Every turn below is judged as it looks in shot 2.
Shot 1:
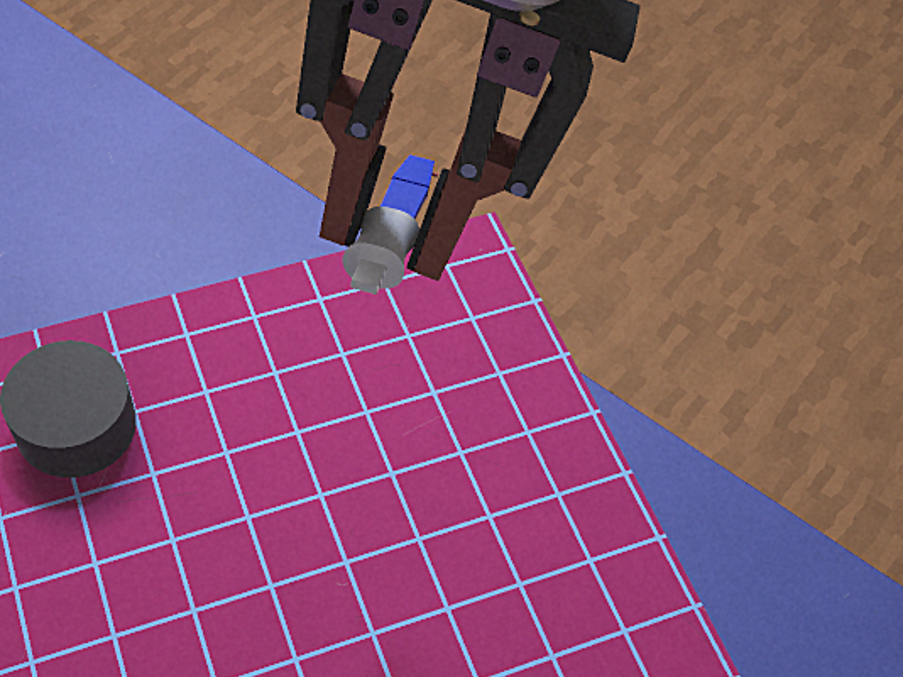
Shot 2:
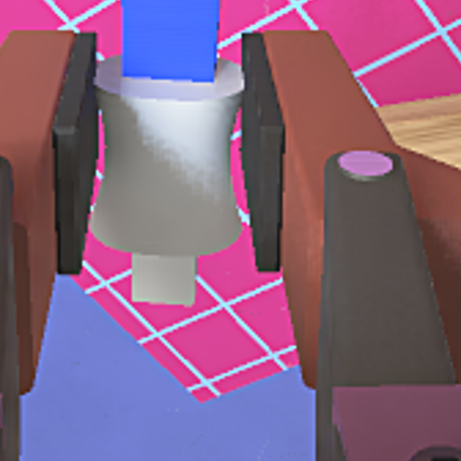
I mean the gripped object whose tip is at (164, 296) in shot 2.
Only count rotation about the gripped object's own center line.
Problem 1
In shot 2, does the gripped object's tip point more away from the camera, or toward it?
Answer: away
